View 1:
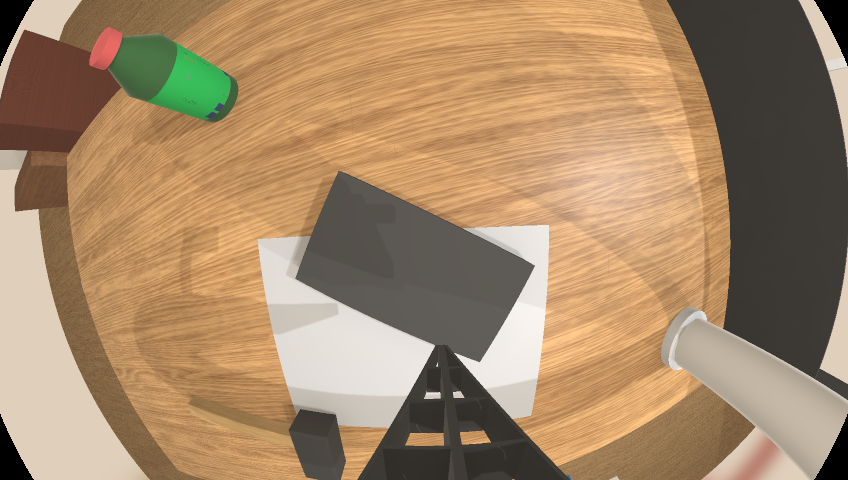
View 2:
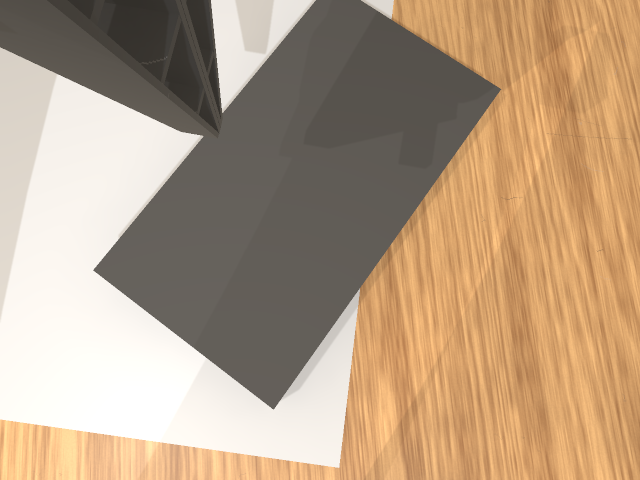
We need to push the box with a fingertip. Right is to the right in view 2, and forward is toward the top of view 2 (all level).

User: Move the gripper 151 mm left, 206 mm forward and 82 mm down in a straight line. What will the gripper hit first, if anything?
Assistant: The mallet
